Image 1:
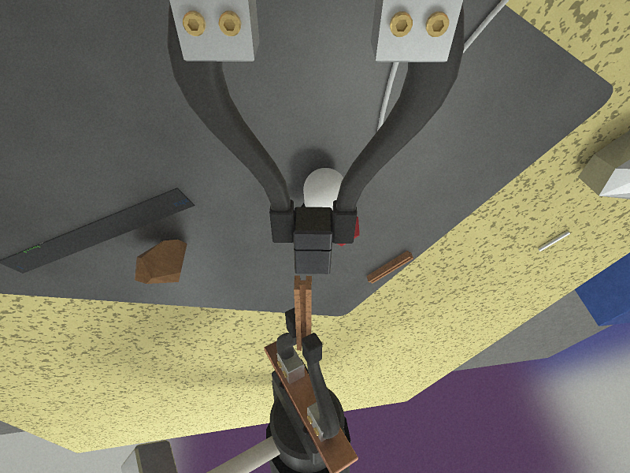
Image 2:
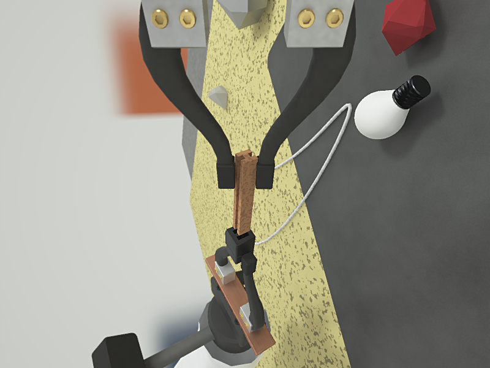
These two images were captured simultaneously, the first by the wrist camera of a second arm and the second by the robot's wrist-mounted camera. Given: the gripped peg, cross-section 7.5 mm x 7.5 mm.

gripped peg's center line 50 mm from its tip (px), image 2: [245, 165]
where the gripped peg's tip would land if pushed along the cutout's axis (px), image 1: [302, 265]
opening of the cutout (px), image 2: [240, 233]
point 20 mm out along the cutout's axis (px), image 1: [312, 289]
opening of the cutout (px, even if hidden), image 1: [312, 260]
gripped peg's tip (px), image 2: [241, 228]
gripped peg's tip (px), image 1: [302, 282]
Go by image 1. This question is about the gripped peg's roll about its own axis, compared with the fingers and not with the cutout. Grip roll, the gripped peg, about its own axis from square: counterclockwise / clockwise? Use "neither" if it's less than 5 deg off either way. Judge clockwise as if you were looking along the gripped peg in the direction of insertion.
counterclockwise
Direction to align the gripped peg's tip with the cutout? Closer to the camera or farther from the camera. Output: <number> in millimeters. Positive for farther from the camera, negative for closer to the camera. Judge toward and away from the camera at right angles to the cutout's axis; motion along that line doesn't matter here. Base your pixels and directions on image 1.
2.4
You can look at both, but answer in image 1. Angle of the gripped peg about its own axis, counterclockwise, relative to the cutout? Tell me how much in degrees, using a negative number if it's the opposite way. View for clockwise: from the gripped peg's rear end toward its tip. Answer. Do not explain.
0.0
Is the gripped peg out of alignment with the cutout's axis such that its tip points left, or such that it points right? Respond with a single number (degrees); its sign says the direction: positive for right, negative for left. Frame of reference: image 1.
0.0
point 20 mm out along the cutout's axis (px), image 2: [242, 213]
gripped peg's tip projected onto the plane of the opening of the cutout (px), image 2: [240, 239]
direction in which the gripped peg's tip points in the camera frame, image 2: [-0.04, 0.68, 0.73]
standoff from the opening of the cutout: 11.7 mm
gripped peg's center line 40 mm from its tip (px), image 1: [303, 329]
